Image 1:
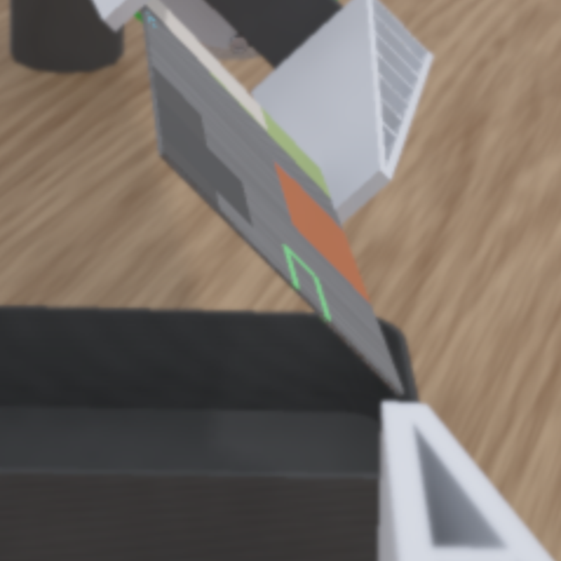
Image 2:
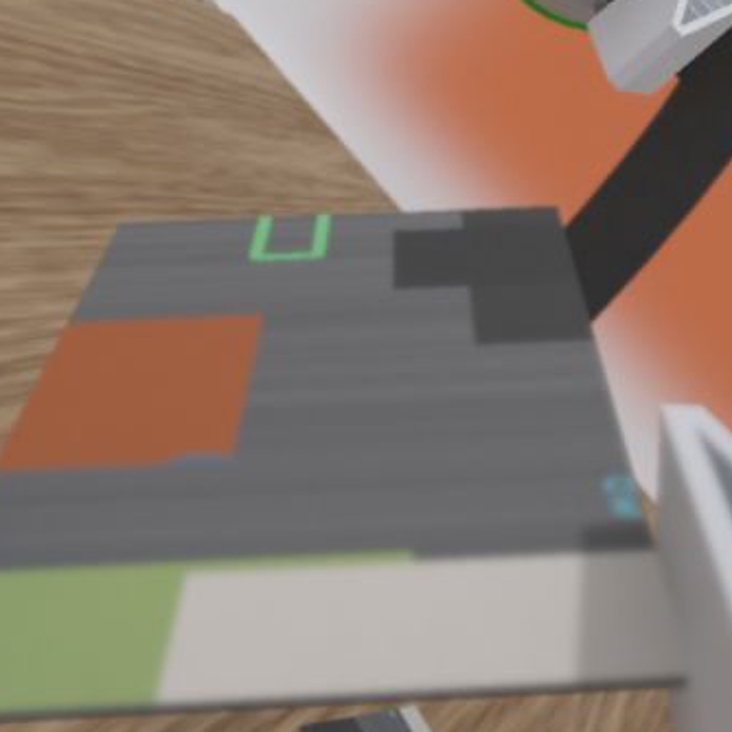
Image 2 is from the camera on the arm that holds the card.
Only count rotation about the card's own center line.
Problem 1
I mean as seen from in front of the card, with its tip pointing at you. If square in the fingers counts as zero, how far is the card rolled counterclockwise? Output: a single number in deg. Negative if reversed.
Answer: -2
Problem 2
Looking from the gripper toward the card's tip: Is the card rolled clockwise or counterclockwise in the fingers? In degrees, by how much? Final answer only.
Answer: 2 degrees counterclockwise
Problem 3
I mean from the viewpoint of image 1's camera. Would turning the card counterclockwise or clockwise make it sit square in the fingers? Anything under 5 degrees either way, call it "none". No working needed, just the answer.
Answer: none
